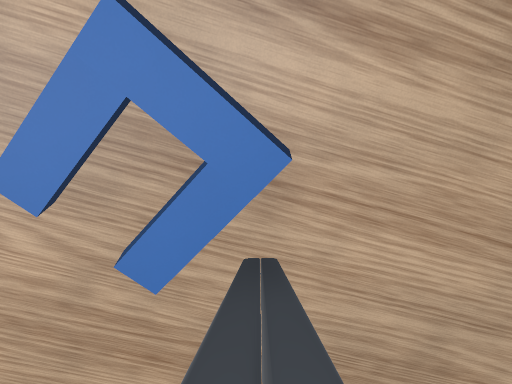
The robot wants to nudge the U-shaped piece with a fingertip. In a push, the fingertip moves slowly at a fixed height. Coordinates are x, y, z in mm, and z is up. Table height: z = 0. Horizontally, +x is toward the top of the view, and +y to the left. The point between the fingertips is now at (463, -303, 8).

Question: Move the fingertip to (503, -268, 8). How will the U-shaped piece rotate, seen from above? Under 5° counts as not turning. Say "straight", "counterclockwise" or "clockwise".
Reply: straight

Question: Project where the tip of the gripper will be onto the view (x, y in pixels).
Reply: (168, 175)
